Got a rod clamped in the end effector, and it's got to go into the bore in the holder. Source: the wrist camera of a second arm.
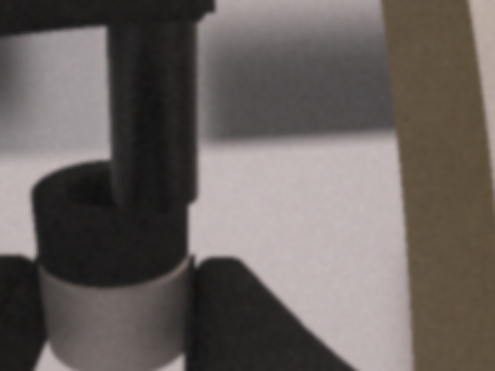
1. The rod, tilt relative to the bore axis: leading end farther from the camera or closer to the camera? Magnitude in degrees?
Closer, 1°
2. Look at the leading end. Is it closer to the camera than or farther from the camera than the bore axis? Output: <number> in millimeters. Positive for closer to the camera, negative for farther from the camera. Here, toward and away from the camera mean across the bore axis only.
+11
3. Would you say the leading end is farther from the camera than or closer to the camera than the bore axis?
Closer
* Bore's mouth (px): [108, 187]
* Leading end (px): [155, 195]
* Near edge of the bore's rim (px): [108, 205]
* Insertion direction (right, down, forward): [0.01, 0.95, 0.32]
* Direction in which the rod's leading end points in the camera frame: [0.00, 0.95, 0.30]
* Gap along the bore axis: 3 mm
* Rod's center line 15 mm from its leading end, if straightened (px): [150, 66]
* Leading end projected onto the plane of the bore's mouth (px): [156, 222]
